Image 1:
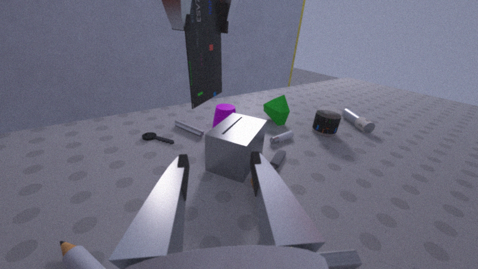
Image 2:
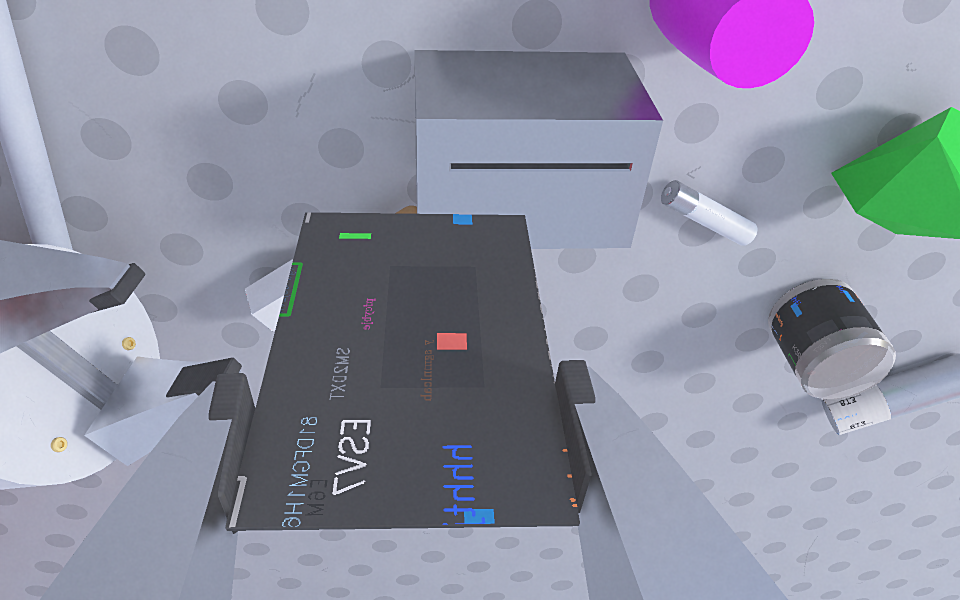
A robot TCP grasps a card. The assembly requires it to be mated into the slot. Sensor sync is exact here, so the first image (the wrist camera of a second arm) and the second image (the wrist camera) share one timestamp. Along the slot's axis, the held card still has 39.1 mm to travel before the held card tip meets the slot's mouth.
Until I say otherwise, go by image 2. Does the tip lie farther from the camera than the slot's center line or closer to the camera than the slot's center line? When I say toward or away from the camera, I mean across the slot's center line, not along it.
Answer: closer

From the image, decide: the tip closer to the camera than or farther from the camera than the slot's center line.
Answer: closer

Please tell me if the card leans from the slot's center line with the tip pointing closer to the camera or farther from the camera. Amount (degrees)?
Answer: 2° farther

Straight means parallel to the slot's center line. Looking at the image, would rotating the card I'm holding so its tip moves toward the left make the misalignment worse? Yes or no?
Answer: No

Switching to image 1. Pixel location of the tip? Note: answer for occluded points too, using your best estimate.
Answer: (208, 99)

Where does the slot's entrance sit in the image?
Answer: (233, 124)

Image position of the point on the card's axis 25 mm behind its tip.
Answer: (207, 72)

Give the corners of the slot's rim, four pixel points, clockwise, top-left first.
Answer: (221, 133), (241, 116), (242, 117), (223, 134)

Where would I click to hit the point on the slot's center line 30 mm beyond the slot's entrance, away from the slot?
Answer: (234, 100)

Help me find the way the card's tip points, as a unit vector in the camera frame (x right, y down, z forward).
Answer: [-0.02, 0.88, 0.48]

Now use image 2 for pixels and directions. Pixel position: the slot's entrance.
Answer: (541, 167)

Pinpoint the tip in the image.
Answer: (416, 214)

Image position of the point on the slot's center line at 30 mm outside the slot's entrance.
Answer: (557, 226)

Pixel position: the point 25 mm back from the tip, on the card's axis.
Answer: (413, 278)

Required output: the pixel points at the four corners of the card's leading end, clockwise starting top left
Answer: (311, 211), (519, 214), (519, 217), (311, 215)

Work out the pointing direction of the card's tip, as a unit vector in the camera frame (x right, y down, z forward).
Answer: [-0.04, -0.66, 0.75]

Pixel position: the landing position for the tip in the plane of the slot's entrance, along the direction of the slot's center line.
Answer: (414, 135)

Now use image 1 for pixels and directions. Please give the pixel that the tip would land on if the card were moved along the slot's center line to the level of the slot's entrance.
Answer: (208, 135)
